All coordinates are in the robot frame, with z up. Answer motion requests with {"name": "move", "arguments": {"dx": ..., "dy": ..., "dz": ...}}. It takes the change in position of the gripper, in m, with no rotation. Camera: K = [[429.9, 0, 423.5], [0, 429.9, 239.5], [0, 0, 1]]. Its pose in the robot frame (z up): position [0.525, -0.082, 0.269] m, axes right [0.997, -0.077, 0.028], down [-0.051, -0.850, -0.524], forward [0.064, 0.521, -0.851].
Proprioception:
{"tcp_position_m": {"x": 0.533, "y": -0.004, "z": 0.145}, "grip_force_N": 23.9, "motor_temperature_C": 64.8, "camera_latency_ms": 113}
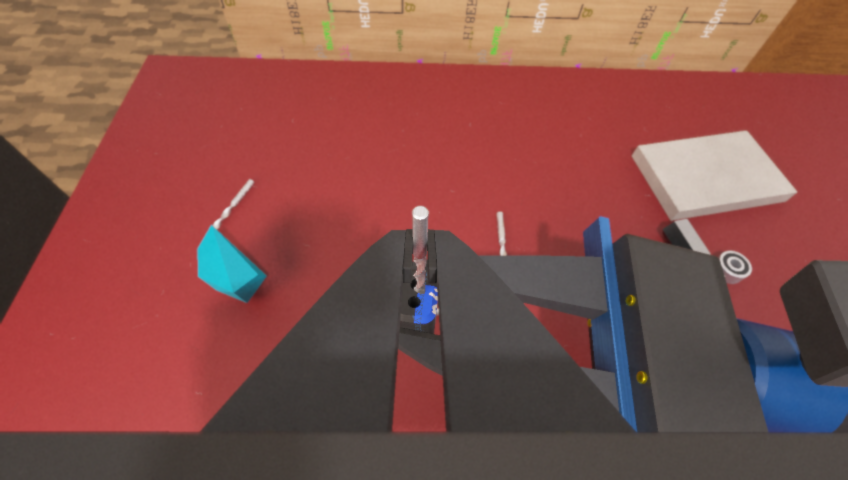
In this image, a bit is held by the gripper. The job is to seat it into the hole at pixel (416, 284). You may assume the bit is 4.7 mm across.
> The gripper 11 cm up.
{"name": "move", "arguments": {"dx": 0.000, "dy": 0.000, "dz": 0.110}}
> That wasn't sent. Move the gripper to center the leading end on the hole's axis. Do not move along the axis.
{"name": "move", "arguments": {"dx": -0.001, "dy": 0.003, "dz": 0.000}}
